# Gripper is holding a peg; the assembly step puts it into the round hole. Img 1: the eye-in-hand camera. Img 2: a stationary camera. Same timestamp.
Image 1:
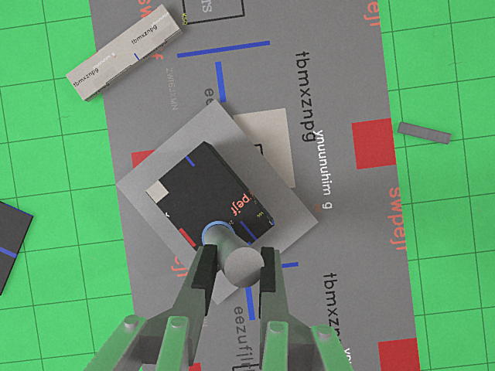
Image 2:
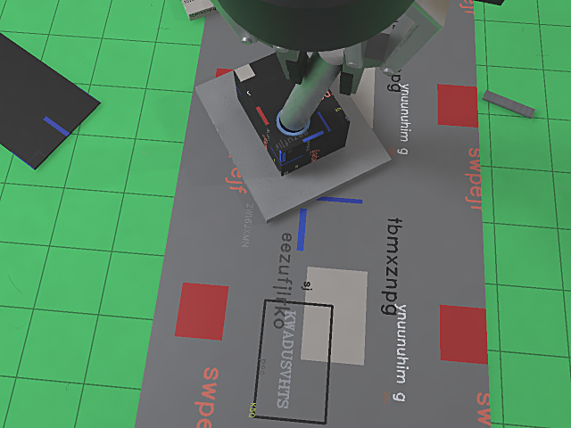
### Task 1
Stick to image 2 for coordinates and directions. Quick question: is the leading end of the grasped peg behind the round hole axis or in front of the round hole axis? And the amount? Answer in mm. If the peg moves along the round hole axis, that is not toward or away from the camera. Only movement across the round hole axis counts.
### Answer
0.1 mm behind
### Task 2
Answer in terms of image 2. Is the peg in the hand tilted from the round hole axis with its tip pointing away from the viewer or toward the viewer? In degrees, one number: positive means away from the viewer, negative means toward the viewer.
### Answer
2
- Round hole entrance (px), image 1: (218, 237)
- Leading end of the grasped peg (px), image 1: (218, 238)
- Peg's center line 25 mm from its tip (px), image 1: (225, 246)
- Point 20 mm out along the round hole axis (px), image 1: (214, 244)
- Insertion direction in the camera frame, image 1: [0.03, -0.04, 1.00]
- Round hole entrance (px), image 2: (293, 120)
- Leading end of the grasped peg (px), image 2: (293, 118)
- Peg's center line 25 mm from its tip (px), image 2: (305, 97)
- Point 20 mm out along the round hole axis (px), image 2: (293, 102)
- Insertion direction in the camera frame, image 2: [0.01, 0.35, 0.94]
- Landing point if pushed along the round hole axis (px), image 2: (293, 120)
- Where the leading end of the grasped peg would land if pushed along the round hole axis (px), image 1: (218, 237)
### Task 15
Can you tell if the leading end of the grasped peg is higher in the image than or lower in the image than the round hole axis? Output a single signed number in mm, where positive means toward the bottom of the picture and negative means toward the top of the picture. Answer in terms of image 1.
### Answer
-0.1
